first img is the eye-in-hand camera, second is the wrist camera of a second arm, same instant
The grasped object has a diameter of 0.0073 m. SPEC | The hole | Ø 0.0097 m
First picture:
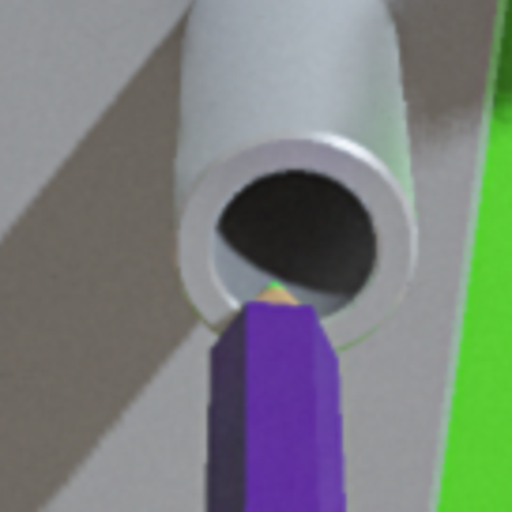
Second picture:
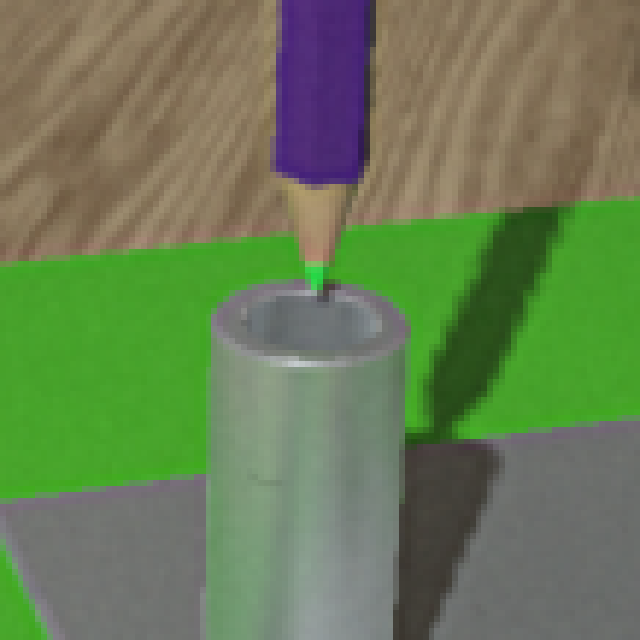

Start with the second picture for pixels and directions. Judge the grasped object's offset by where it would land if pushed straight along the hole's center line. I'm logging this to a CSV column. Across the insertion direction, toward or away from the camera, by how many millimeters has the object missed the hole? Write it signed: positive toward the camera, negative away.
-2
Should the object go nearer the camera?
Yes
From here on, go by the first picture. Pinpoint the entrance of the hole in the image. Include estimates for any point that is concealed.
[294, 249]
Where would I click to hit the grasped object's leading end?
[273, 288]
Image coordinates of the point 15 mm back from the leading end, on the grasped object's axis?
[274, 395]
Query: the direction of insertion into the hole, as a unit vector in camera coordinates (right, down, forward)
[0.03, -0.50, 0.87]
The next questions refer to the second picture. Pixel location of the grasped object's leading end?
[316, 288]
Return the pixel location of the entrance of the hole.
[310, 319]
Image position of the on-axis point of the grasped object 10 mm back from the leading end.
[321, 161]
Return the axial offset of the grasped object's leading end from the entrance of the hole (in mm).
1
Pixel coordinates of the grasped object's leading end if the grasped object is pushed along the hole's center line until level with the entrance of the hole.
[315, 306]
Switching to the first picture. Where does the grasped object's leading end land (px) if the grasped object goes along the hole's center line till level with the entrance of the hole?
[273, 278]
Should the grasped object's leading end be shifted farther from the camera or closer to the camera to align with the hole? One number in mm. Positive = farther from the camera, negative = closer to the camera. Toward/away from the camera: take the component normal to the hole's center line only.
-2
